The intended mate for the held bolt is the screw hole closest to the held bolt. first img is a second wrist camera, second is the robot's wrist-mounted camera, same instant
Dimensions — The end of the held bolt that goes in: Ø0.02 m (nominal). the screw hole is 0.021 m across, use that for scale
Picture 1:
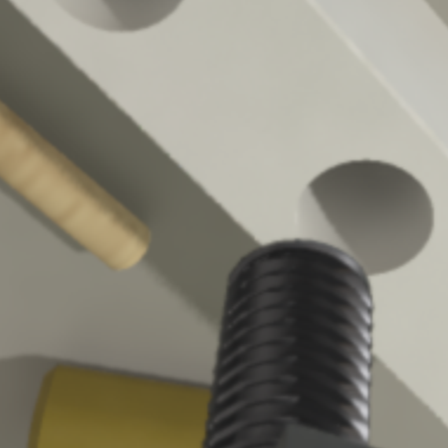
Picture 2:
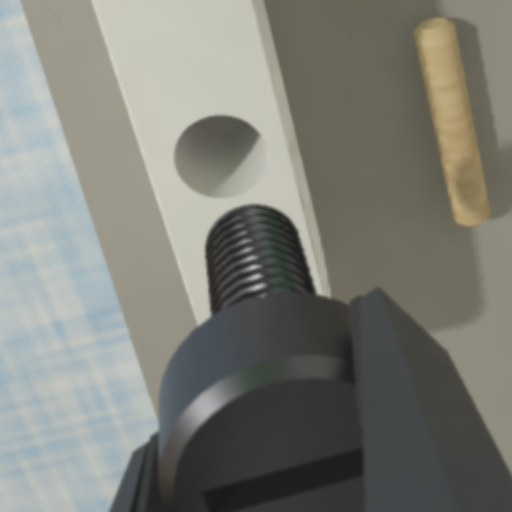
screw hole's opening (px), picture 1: [364, 219]
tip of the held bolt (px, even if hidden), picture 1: [300, 291]
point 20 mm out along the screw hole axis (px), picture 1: [366, 299]
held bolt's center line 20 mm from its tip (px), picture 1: [290, 400]
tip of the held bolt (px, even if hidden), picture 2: [252, 245]
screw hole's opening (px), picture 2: [221, 157]
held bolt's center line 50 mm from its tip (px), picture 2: [284, 408]
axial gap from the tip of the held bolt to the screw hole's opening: 23.7 mm
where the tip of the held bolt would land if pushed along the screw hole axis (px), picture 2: [249, 187]
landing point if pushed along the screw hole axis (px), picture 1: [304, 196]
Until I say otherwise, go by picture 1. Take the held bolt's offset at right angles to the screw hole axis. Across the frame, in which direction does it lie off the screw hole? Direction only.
left
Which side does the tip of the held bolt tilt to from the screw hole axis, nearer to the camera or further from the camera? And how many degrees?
nearer, 5.0°
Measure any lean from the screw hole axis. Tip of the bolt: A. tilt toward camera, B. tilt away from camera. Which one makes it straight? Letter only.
B
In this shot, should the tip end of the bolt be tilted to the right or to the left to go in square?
It should be tilted to the left.
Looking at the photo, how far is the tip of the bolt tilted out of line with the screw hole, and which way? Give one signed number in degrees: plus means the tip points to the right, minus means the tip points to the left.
2.1°
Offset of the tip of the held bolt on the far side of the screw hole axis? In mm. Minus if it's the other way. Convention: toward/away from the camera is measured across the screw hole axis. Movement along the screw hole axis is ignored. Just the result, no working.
-4.0
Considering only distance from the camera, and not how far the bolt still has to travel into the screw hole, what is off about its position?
It is too close to the camera
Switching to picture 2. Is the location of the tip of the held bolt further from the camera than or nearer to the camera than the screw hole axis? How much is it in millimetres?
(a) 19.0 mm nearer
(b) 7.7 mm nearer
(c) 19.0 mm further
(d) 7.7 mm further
d
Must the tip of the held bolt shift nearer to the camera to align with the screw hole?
yes
